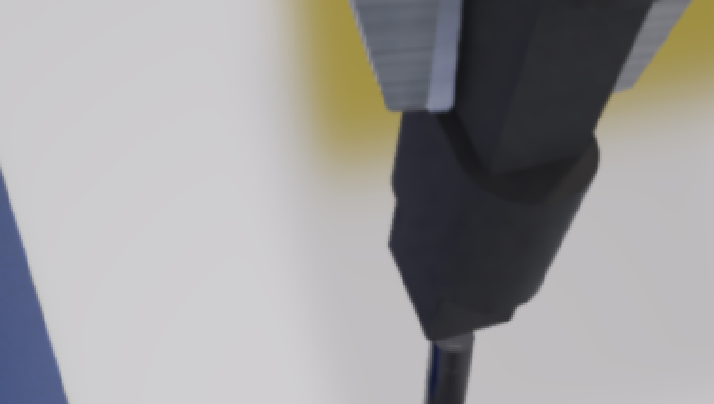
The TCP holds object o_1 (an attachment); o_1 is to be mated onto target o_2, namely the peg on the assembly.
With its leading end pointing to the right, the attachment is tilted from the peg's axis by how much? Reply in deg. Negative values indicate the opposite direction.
-6
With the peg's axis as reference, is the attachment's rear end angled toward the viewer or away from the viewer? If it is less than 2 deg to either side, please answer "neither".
Toward
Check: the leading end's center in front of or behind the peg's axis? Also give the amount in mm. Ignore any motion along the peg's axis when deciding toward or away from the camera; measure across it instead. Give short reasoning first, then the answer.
Leading end at (448, 282), peg at (453, 327)
Gap along the axis ≈ 8.3 mm
Pushed straight on, it lands at (442, 338)
Its miss has a component of 12.5 px toward the viewer
Scale that way ≈ 5.86 px/mm
Offset = 12.5 / 5.86 = 2.1 mm
So: In front, 2.1 mm
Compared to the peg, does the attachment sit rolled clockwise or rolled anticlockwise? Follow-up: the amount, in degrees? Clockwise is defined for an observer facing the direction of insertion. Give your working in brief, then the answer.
Across its leading end, its midline runs from (406, 292) to (490, 271)
Matched to the peg, that would run from (403, 278) to (493, 285)
So it's rolled about 20° anticlockwise
So: Anticlockwise, 20 deg
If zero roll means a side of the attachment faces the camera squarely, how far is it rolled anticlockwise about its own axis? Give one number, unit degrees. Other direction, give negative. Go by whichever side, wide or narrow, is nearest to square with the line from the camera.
35
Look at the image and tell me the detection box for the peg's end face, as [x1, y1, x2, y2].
[431, 303, 474, 351]
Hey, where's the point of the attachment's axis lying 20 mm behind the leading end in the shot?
(489, 148)
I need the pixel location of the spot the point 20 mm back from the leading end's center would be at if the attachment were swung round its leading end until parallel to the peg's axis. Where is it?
(468, 105)
